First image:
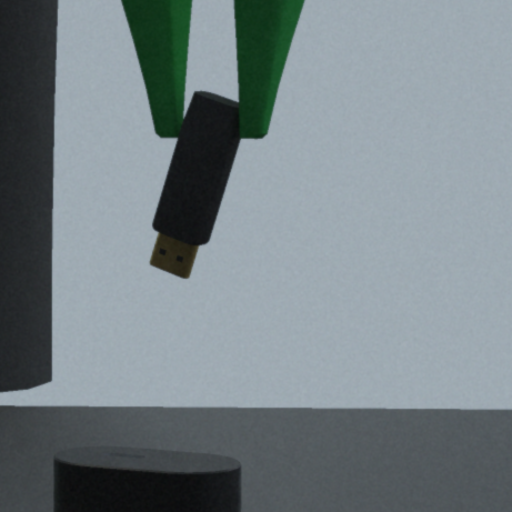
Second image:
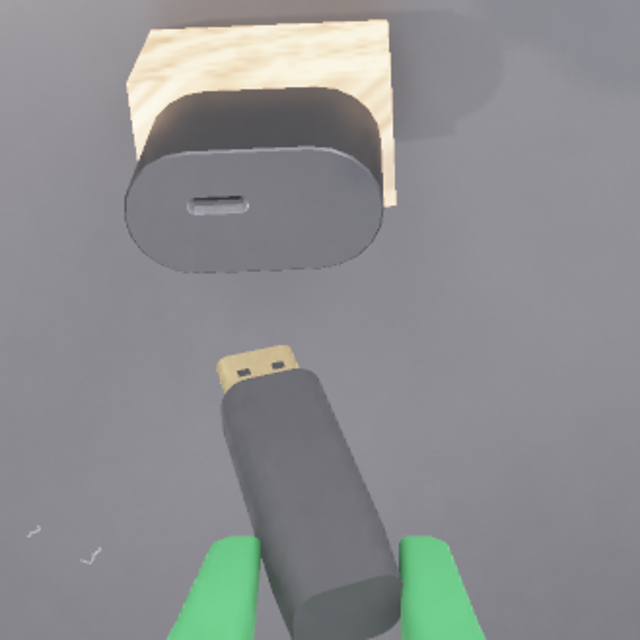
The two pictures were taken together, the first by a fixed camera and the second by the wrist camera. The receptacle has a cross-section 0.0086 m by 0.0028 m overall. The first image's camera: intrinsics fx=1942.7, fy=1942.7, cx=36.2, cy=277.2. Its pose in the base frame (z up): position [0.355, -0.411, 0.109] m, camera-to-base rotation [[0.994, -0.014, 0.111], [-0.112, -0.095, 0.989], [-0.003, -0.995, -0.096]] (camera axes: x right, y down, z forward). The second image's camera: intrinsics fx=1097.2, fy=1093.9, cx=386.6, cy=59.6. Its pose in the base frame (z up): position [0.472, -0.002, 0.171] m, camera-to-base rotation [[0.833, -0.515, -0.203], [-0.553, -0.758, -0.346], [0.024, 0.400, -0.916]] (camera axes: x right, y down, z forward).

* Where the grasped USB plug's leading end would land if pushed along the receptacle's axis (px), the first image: (168, 457)
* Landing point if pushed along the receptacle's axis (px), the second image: (276, 194)
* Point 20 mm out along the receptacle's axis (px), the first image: (124, 349)
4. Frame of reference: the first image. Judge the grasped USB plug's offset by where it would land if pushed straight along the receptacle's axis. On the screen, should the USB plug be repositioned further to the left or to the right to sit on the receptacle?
It should be repositioned further to the left.
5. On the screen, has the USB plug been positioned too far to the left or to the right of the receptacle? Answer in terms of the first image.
It has been positioned too far to the right.
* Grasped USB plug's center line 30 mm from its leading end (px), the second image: (337, 582)
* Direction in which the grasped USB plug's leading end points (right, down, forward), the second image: [-0.34, -0.40, 0.85]
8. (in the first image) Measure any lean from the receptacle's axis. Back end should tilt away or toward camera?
away
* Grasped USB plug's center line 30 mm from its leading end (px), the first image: (215, 116)
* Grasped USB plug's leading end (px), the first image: (168, 271)
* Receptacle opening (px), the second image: (217, 205)
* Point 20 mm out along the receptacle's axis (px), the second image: (198, 291)
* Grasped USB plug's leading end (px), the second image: (253, 358)
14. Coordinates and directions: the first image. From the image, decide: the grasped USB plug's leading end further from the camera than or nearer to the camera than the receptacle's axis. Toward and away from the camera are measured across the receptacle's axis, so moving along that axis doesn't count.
Nearer
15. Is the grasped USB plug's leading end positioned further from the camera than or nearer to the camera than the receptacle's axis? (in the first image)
Nearer
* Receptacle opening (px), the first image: (124, 455)
